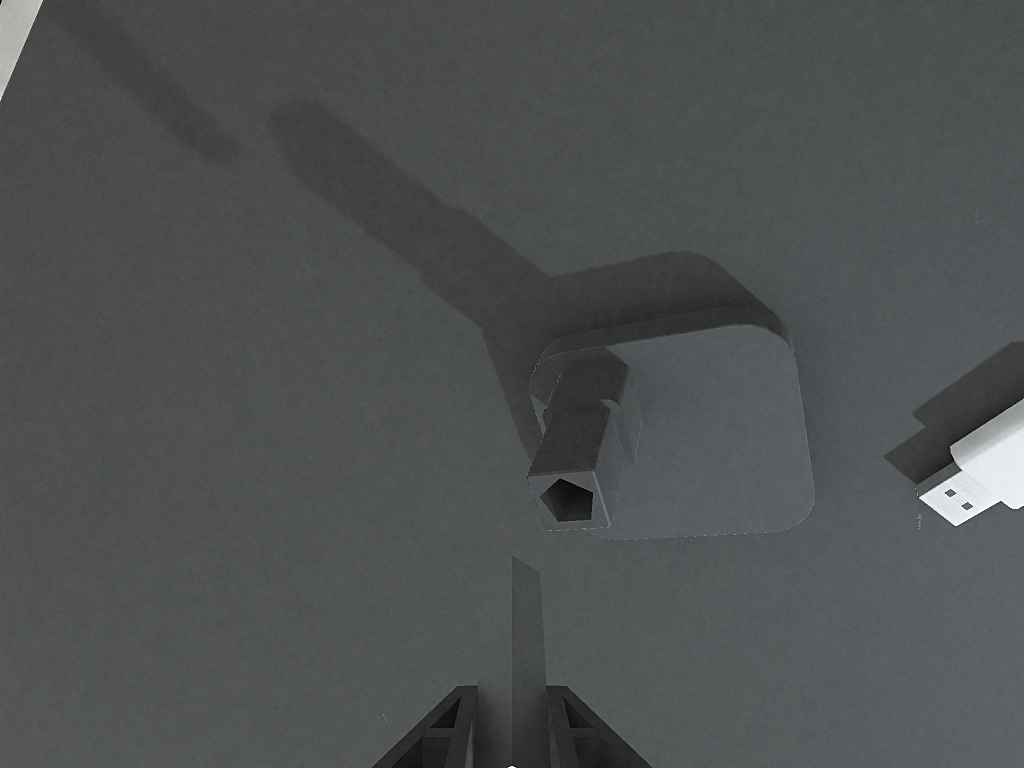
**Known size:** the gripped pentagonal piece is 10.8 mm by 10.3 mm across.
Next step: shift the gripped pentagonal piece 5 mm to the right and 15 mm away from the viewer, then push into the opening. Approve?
Not yet. That move goes the wrong way. Swing the gripped pentagonal piece's rear end 13° to the left and 13° away from the viewer, pivoting on its tip. Turn it 17° anticlockwise, as seen from its rear end. Shift the gripped pentagonal piece 5 mm to the right and 15 mm toward the viewer. Then push it straight in.
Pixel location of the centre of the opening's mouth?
(568, 502)
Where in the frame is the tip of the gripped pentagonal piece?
(511, 579)
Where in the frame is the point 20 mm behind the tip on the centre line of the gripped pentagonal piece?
(511, 655)
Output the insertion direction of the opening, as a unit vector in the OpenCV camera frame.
[0.27, -0.49, 0.83]
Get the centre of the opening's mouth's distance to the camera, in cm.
13.0 cm
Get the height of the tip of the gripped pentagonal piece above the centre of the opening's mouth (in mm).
10
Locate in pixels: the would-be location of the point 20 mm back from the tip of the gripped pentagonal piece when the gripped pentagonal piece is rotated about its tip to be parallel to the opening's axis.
(480, 666)
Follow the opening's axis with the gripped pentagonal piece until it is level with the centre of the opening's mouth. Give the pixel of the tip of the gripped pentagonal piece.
(524, 545)
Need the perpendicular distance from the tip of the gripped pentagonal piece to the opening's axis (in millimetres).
16
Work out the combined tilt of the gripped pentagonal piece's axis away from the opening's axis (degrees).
18
